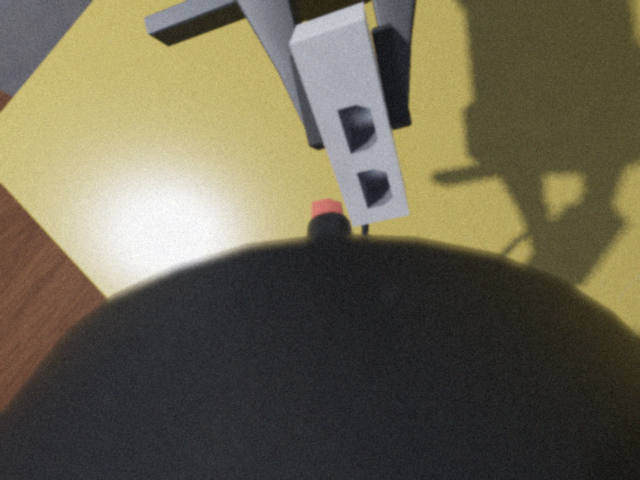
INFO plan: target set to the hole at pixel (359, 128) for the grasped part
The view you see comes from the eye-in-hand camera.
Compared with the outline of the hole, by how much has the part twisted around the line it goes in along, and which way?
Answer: Clockwise, 6°.
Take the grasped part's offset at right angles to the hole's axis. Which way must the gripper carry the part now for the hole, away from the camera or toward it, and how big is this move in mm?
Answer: Toward the camera, 22 mm.
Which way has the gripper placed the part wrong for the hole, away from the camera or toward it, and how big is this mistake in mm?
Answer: Away from the camera, 22 mm.
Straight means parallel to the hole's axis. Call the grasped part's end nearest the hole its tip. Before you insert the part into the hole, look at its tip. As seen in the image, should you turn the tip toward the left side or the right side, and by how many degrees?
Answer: The right side, 4 degrees
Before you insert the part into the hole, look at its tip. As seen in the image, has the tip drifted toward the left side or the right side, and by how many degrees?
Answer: The left side, 4 degrees
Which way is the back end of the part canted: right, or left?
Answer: It's canted right.
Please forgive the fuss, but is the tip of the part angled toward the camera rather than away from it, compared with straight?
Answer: No
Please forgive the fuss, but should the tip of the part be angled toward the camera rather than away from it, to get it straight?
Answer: Yes
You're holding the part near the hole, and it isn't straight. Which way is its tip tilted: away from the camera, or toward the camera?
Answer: away
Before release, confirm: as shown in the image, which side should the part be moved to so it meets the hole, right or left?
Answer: Right
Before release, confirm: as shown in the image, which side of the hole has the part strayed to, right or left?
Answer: Left
